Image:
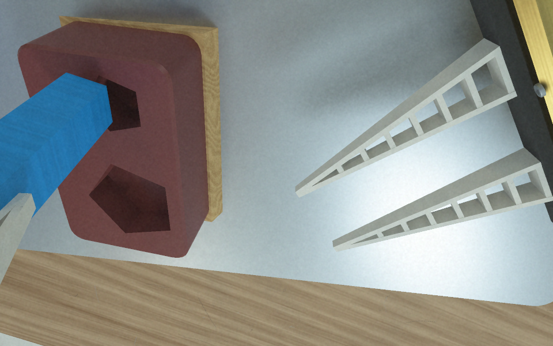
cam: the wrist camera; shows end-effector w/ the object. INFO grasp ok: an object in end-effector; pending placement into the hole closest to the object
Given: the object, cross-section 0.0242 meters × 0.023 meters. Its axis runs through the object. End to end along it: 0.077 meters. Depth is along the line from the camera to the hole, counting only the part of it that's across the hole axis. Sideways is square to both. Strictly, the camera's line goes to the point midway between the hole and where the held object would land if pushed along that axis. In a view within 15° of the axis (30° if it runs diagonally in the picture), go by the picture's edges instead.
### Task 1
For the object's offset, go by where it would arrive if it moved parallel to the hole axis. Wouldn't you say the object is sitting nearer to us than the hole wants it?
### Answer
No

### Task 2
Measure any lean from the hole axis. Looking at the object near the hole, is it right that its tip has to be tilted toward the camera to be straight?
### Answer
Yes

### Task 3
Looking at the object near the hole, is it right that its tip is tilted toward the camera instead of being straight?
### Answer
No

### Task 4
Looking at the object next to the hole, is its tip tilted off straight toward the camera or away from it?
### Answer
Its tip is tilted off away from the camera.

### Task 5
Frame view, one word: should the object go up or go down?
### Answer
down

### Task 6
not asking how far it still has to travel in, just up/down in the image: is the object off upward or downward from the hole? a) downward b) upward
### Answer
b
